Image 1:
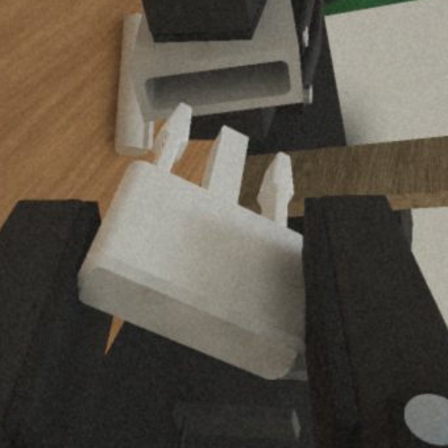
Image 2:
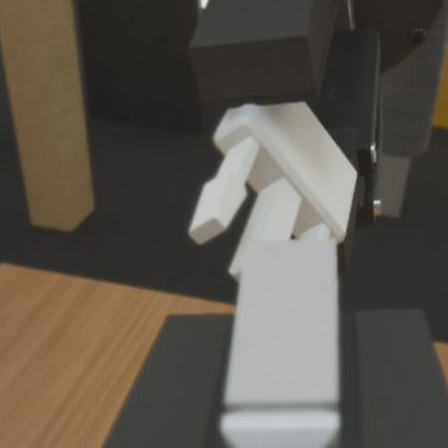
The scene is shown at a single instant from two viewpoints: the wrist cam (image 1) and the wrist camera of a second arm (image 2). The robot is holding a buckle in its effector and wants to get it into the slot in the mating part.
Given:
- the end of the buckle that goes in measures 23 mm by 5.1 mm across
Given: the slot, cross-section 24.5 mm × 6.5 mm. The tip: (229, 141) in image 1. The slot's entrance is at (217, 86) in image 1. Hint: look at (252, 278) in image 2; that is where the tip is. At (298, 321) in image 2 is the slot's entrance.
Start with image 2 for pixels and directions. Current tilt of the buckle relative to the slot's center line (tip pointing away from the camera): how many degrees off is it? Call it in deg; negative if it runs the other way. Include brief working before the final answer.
Tip at (252, 278)
30 mm back along its center line: (290, 166)
If it were straight, that would be at (266, 152)
The difference has a component of 9.9 px away from the camera
At about 4.99 px/mm, that's 9.9 / 4.99 = 2.0 mm
Its back end leans asin(2.0 / 30) = 4° that way, so its tip points towards the camera
=> -4

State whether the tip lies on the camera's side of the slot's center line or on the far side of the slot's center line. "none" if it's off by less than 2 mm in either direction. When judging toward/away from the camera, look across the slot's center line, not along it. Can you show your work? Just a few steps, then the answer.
Image 2: tip at (252, 278), slot at (298, 321)
Image 1: tip at (229, 141), slot at (217, 86)
Let g be the gap along the axis, d the offset away from image 2's camera, and s the offset to the right in image 2
s ≈ -6.6 mm
In image 2 it looks 5.6 mm out along the axis: 0.75 g - 0.66 d - 0.03 s = 5.6
In image 1 it looks 2.3 mm across the axis (right is positive): -0.94 d - 0.33 s = 2.3
Solving: g = 7.1 mm, d = -0.1 mm
=> none

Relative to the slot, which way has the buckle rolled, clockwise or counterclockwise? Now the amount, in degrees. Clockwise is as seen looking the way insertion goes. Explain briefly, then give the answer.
Across its tip, its midline runs from (200, 224) to (297, 325)
Matched to the slot, that would run from (243, 215) to (259, 331)
So it's rolled about 35° clockwise
=> 35° clockwise

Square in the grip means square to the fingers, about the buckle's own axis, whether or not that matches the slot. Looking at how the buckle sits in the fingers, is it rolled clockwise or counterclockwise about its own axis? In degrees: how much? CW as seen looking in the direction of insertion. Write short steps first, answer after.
Across its tip, its midline runs from (200, 224) to (297, 325)
Square in the fingers, that would run from (234, 215) to (267, 331)
So it's rolled about 28° clockwise
=> 28° clockwise
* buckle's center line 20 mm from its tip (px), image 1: (215, 209)
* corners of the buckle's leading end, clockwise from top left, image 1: (180, 101), (290, 157), (276, 179), (167, 125)
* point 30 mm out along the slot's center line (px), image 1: (214, 203)
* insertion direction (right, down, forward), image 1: [-0.01, -0.67, 0.74]
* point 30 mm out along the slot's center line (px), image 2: (304, 182)
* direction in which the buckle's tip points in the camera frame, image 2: [-0.13, 0.69, -0.71]
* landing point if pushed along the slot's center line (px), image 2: (248, 316)
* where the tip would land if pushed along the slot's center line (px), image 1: (229, 118)

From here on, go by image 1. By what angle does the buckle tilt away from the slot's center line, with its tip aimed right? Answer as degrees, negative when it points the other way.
+6

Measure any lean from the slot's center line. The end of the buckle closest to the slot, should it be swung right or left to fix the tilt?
It should be swung left.
